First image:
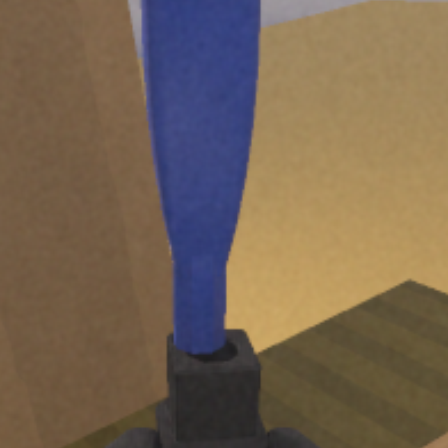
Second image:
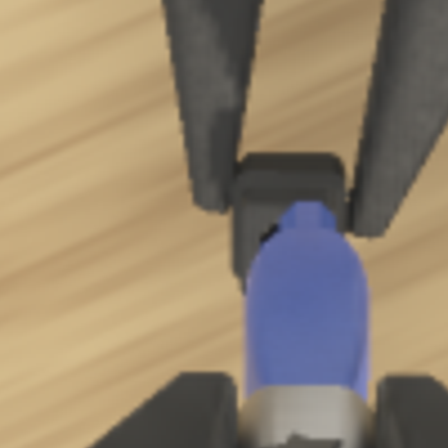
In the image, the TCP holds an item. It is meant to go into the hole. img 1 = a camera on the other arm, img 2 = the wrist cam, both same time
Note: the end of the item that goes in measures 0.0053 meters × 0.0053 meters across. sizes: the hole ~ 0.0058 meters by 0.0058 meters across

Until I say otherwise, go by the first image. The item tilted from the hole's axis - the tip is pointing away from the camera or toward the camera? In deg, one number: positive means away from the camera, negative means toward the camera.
-3

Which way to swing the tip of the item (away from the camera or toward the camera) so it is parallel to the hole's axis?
Away

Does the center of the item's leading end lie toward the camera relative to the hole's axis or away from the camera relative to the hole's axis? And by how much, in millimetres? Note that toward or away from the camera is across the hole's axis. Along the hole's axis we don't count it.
Toward, 3.4 mm

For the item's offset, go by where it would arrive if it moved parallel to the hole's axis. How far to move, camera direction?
3.4 mm away from the camera.

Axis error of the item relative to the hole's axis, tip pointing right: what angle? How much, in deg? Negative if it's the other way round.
0

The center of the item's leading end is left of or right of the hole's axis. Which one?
Left
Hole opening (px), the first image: (212, 348)
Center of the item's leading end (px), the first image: (199, 343)
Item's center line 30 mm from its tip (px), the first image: (199, 38)
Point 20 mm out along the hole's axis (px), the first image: (215, 172)
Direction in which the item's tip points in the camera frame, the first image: [-0.01, 0.88, 0.47]
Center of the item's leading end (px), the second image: (308, 226)
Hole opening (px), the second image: (287, 251)
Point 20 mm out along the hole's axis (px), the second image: (284, 305)
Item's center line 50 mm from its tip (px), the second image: (305, 426)
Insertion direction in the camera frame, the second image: [0.00, -0.25, 0.97]
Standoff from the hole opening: 2.5 mm
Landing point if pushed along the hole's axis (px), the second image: (308, 221)
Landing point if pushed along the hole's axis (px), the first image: (198, 363)
